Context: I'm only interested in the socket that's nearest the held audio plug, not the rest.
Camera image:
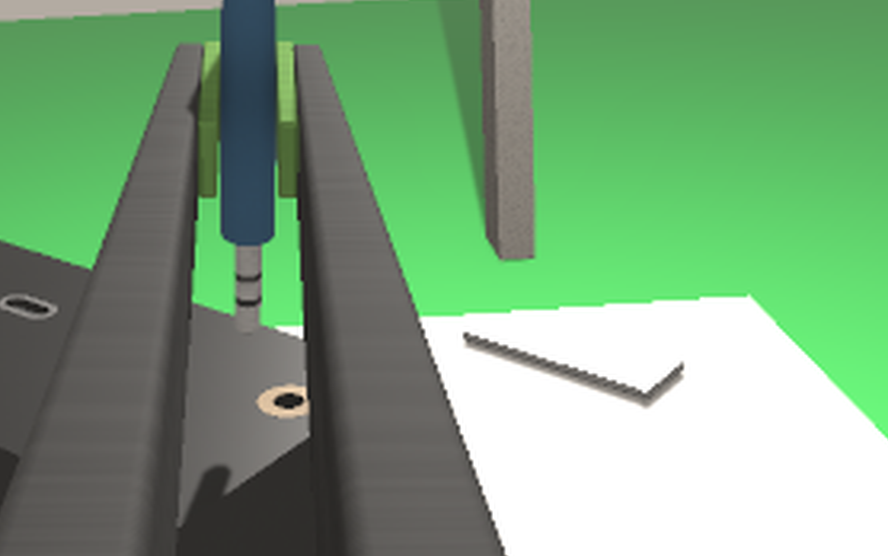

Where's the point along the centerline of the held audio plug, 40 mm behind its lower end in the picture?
(248, 45)
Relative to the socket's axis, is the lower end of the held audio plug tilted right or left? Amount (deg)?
left, 2.7°
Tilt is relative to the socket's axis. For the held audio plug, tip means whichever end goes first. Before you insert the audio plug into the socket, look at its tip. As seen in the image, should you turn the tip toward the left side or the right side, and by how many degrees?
The right side, 2.7 degrees
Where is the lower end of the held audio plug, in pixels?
(247, 328)
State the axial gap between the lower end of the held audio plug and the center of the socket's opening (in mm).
10.2 mm
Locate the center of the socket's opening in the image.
(288, 401)
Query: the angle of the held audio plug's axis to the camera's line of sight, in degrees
57.6°
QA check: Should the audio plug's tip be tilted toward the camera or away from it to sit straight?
The tip should be tilted 7.5° toward the camera.
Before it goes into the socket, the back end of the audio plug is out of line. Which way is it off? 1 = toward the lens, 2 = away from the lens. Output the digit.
1
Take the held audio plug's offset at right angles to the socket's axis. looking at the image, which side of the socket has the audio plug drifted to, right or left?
left
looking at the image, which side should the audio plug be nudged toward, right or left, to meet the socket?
right
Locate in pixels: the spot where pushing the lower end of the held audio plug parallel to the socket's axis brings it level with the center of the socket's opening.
(251, 401)
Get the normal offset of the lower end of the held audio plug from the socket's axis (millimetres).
5.0 mm
